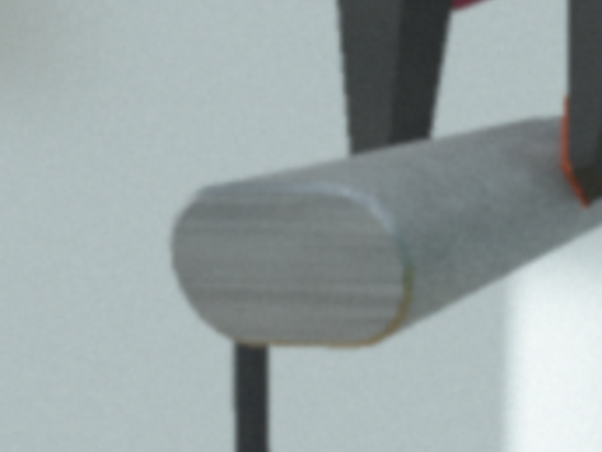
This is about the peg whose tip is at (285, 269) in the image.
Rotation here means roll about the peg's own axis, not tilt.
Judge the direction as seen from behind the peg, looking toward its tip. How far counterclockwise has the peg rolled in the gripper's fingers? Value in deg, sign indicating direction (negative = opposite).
16.4
